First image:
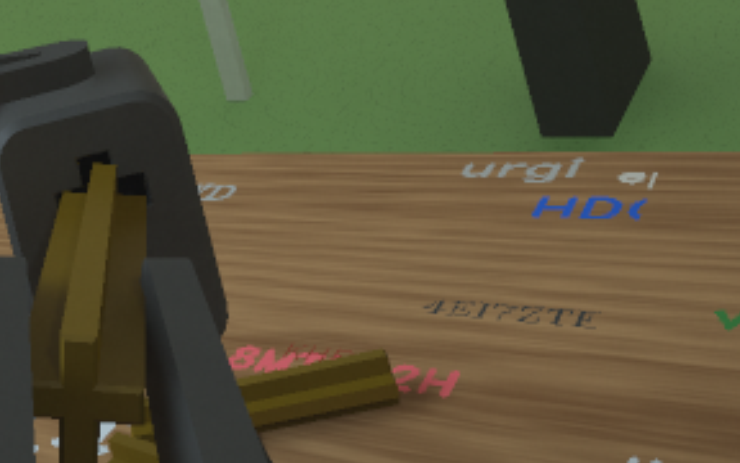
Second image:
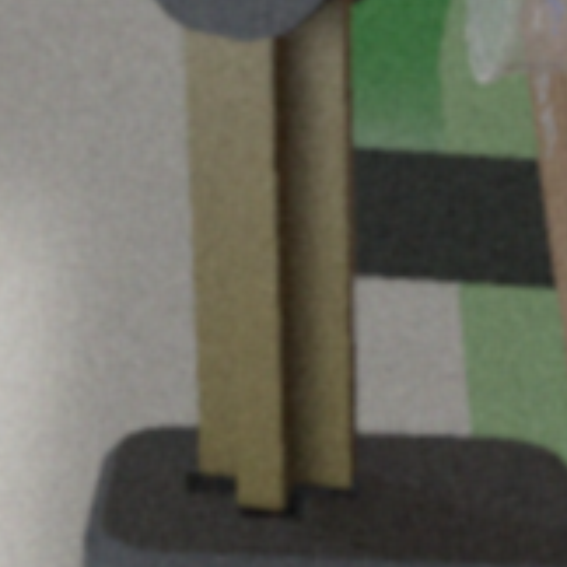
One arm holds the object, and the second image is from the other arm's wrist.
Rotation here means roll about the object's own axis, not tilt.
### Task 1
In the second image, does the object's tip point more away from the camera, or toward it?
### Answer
Away
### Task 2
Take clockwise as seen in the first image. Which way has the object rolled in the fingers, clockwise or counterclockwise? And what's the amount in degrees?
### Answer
0 deg
